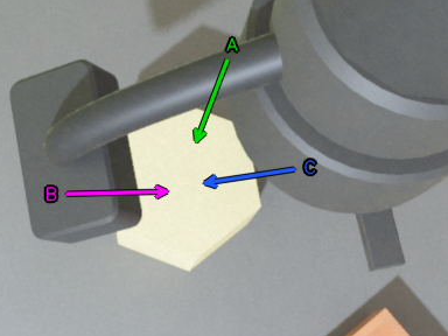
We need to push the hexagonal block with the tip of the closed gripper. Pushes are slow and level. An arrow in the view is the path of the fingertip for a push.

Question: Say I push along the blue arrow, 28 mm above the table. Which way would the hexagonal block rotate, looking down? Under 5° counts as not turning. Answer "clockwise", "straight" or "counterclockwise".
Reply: straight
